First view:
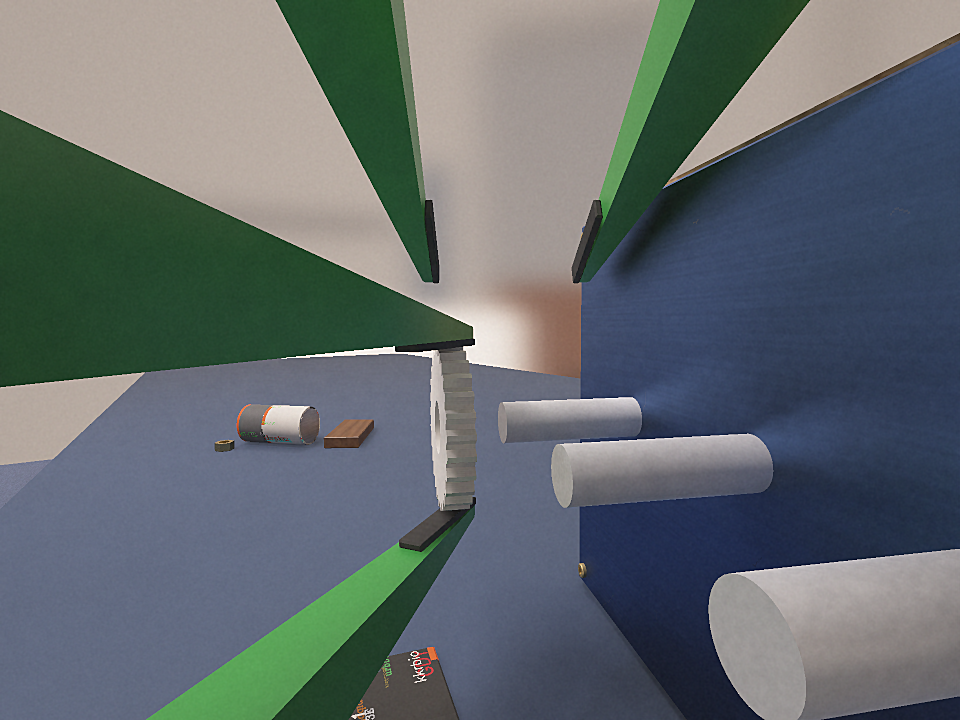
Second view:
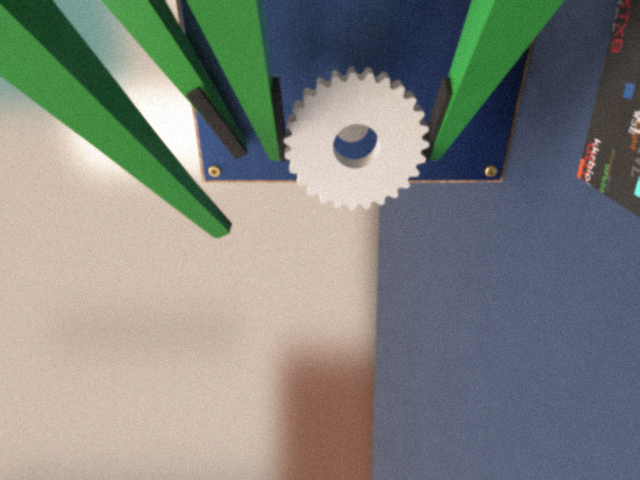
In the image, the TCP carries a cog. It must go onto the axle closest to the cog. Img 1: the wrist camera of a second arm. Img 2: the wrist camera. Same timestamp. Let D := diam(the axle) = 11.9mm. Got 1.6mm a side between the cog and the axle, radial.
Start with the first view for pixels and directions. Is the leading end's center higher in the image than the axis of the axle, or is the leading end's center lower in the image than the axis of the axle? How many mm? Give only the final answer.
0 mm

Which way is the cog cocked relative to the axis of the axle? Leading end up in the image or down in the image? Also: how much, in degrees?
0°
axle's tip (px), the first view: (502,422)
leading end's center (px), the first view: (462,425)
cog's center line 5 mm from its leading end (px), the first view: (445,426)
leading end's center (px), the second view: (354,138)
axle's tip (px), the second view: (351,125)
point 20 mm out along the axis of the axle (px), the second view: (355,148)
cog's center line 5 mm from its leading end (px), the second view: (355,144)
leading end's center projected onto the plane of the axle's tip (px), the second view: (352,126)
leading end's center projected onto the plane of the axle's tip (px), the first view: (502,424)
